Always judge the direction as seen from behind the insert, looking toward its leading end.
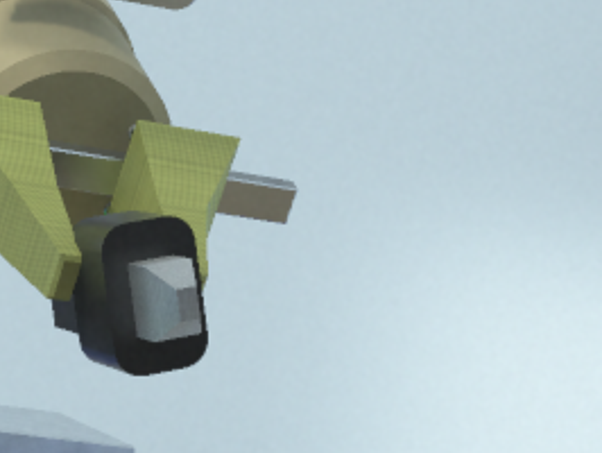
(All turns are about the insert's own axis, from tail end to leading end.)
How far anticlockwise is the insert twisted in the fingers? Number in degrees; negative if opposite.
-17.7
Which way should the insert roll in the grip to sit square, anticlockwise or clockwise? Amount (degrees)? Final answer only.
17.7° anticlockwise
